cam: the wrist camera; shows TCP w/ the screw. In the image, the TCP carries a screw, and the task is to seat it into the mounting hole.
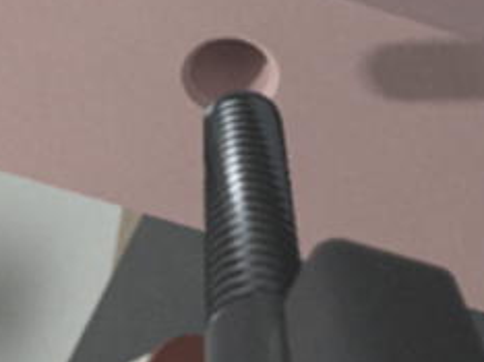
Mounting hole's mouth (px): (230, 76)
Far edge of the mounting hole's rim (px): (230, 108)
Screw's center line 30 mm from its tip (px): (255, 301)
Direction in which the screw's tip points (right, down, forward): [0.01, -0.40, 0.91]
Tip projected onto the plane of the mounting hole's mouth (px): (242, 72)

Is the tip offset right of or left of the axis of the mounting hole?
Right

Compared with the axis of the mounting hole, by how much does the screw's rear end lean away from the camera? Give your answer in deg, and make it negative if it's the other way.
-5.1

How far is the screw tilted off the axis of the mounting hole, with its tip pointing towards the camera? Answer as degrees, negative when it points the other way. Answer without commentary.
-5.1

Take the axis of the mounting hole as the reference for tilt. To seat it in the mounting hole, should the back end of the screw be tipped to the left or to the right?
left

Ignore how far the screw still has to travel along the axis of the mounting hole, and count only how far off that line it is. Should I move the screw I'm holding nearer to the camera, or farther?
I should move it farther.
